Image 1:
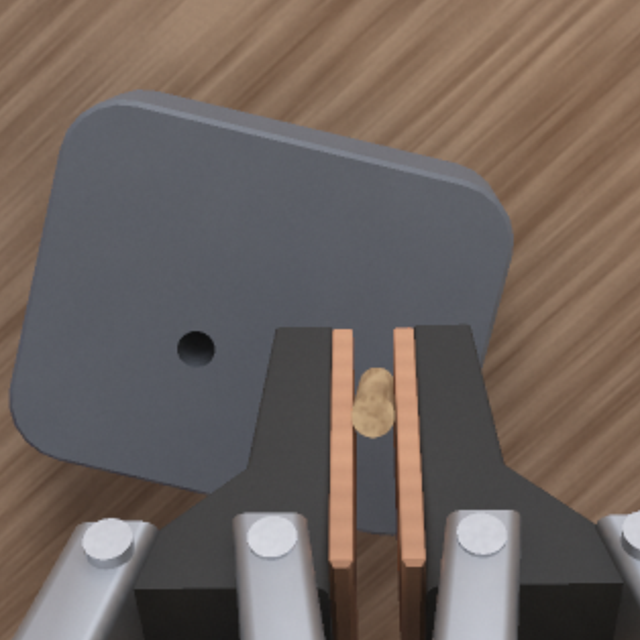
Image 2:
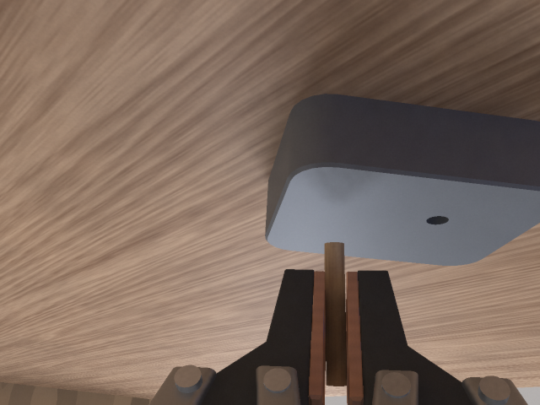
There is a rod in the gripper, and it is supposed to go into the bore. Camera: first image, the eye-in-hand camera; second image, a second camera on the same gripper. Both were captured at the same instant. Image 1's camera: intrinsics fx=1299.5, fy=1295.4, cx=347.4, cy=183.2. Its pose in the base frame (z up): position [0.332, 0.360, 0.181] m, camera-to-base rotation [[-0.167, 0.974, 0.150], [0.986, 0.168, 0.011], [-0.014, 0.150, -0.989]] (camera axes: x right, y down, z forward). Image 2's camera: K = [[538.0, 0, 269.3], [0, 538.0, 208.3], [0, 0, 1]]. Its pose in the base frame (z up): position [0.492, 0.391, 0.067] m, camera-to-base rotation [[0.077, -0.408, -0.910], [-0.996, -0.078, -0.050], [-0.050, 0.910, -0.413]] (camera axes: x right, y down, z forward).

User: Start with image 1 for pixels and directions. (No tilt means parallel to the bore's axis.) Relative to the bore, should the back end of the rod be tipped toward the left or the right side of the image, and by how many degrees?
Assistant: Toward the right side, 4 degrees

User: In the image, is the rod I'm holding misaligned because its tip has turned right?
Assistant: Yes

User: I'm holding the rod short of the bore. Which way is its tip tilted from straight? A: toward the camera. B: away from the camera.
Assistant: B

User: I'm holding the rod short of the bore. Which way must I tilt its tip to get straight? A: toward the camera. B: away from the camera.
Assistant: A
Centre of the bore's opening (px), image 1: x=196, y=349
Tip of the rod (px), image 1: x=376, y=385
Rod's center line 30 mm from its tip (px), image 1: x=372, y=415
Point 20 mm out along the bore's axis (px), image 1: x=173, y=397
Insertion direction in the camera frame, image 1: [0.01, -0.15, 0.99]
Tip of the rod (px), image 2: x=334, y=243
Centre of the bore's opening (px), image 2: x=437, y=220
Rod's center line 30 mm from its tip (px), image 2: x=336, y=383
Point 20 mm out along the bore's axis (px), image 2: x=444, y=306
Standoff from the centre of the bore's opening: 7.0 mm
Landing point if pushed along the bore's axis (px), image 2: x=334, y=215
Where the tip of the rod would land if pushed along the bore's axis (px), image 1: x=376, y=368

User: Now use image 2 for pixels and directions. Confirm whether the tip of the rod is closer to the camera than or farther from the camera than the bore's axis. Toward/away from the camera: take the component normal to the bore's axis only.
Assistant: Closer

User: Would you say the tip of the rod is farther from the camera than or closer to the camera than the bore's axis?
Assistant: Closer
